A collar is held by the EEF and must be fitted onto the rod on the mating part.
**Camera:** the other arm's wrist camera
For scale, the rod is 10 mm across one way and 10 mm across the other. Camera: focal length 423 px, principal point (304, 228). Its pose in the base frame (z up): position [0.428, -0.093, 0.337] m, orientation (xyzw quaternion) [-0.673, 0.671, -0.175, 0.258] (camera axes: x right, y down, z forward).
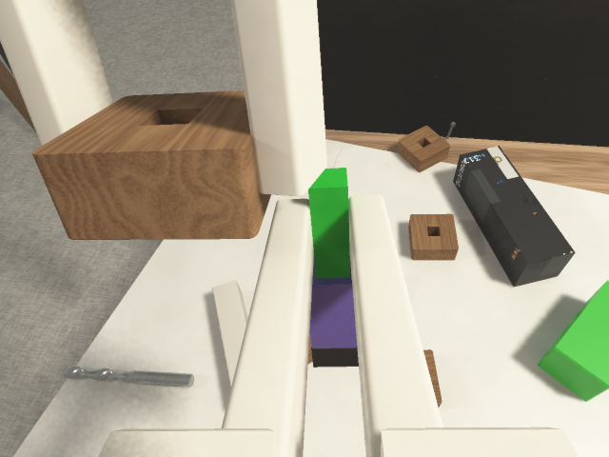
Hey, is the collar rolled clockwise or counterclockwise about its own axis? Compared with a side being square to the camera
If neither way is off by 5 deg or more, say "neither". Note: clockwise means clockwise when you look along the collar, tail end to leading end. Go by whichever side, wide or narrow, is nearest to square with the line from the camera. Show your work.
Across its leading end, its midline runs from (111, 195) to (272, 192)
Square to the camera, that would run from (101, 211) to (270, 177)
So it's rolled about 24° clockwise
So: Clockwise
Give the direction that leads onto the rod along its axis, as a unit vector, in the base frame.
[-0.30, 0.01, -0.95]
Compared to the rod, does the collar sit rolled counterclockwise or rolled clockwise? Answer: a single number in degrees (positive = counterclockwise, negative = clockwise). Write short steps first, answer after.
Across its leading end, its midline runs from (111, 195) to (272, 192)
Matched to the rod, that would run from (109, 196) to (273, 190)
So it's rolled about 3° clockwise
So: -3
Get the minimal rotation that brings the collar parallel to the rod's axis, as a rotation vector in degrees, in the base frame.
[-1, -5, 0]
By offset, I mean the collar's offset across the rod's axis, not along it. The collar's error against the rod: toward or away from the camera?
Toward
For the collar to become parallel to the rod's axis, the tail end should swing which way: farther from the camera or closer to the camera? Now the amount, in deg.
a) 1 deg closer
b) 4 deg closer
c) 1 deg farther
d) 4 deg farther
b
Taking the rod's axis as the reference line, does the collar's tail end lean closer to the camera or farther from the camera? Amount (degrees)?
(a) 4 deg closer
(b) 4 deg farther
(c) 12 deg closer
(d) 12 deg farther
b
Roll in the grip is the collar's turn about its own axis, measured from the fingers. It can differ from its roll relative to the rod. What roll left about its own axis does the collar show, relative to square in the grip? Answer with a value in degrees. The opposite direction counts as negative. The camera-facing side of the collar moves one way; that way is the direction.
-14
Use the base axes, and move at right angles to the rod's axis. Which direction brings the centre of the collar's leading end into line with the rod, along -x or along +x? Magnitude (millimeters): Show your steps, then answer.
Move right ≈ 34.5 mm, along [0.22, -0.97, -0.08]
Move farther from the camera ≈ 4.0 mm, along [0.93, 0.23, -0.29]
x: 34.5 × 0.22 + 4.0 × 0.93 = 11.3 mm
So: +x, 11.3 mm
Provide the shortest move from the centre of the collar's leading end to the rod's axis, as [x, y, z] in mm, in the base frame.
[11.2, -32.6, -4.0]
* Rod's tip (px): (327, 177)
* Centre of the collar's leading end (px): (190, 193)
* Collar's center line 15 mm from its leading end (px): (176, 133)
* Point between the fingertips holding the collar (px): (185, 172)
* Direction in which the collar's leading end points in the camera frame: [0.07, 0.85, 0.53]
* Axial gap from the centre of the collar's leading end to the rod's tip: 3.8 mm
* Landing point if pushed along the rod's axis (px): (193, 206)
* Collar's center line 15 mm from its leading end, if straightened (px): (173, 135)
